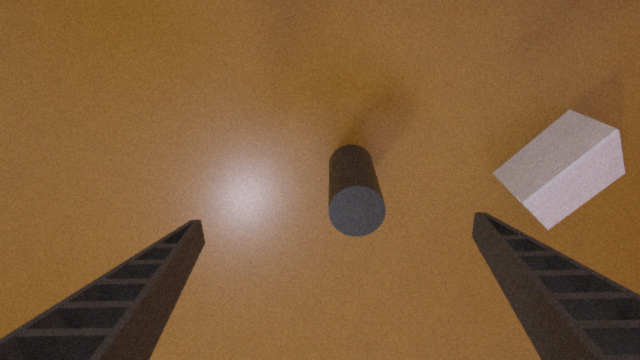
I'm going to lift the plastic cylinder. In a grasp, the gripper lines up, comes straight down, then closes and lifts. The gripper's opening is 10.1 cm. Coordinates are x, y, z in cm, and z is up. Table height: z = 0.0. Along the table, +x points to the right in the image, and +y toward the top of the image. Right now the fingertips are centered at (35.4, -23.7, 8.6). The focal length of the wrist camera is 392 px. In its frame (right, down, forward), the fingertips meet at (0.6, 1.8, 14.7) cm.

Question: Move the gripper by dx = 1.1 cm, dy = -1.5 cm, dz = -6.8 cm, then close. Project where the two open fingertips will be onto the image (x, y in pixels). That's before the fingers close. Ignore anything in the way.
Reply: (261, 192) and (446, 187)

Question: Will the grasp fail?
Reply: No

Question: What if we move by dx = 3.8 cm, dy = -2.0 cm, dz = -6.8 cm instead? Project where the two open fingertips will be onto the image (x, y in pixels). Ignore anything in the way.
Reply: (311, 201) and (495, 196)

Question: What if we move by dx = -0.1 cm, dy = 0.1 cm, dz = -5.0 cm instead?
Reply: (231, 178) and (437, 172)

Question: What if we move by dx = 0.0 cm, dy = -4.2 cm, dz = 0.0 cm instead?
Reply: (214, 317) and (457, 313)

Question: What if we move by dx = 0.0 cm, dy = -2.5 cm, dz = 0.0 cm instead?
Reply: (210, 285) and (463, 280)
